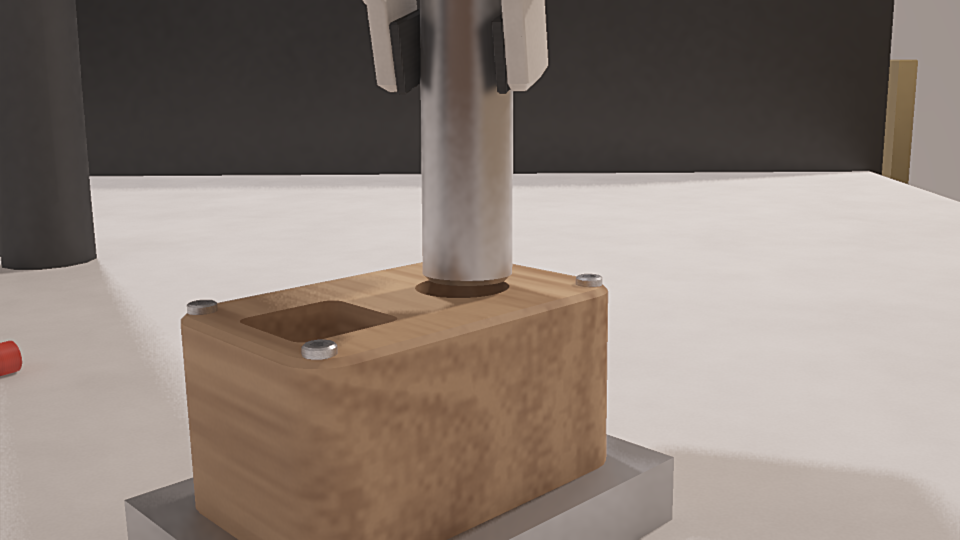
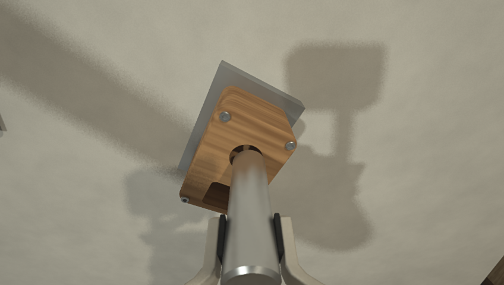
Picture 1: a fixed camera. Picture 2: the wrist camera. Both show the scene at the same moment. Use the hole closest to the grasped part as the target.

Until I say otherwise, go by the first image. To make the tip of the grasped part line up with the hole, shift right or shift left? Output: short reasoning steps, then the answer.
Tip at (467, 278), hole at (462, 286)
Gap along the axis ≈ 2.1 mm
Pushed straight in, it lands at (467, 288)
Its miss has a component of 5.2 px right
Scale that way ≈ 4.6 px/mm
Offset = 5.2 / 4.6 = 1.1 mm
=> left

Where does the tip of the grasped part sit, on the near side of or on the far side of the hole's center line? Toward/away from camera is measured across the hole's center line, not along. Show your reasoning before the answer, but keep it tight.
The first image: tip at (467, 278), hole at (462, 286)
The second image: tip at (248, 162), hole at (246, 158)
Let g be the gap along the axis, d the offset away from the first image's camera, and s the offset to the right in the first image
s ≈ 1.1 mm
In the first image it looks 1.7 mm out along the axis: 0.97 g + 0.23 d = 1.7
In the second image it looks 2.2 mm out along the axis: 0.6 g - 0.74 d - 0.29 s = 2.2
Solving: g = 2.1 mm, d = -1.7 mm
=> near side

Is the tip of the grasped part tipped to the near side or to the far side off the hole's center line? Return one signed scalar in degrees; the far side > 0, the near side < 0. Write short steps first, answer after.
If it were straight, the grasped part would be seen about 77° from end-on
It's seen about 80° from end-on
Its back end leans 80 - 77 = 3° to the far side, so its tip points to the near side
=> -3
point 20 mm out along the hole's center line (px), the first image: (460, 195)
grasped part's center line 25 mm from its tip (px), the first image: (467, 162)
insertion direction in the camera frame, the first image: [0.01, 0.98, 0.20]
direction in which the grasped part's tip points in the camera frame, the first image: [0.00, 0.99, 0.16]
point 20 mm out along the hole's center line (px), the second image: (246, 181)
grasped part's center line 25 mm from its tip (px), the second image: (249, 191)
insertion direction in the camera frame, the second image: [-0.03, -0.53, 0.84]
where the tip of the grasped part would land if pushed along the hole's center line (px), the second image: (248, 160)

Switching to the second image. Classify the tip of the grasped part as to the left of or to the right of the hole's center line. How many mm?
1.7 mm right

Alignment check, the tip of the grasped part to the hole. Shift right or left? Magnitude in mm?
1.7 mm left

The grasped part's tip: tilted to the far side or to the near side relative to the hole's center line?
far side

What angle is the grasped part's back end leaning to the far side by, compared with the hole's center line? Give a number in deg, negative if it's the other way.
-3
